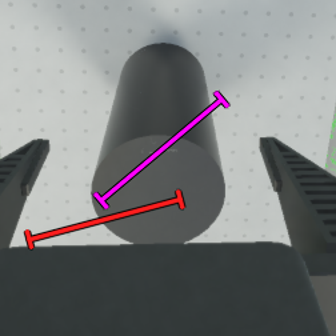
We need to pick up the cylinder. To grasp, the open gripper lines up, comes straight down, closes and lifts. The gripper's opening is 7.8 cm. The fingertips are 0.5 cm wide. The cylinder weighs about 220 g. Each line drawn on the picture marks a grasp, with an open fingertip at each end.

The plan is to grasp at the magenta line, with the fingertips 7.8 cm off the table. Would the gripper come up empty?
No
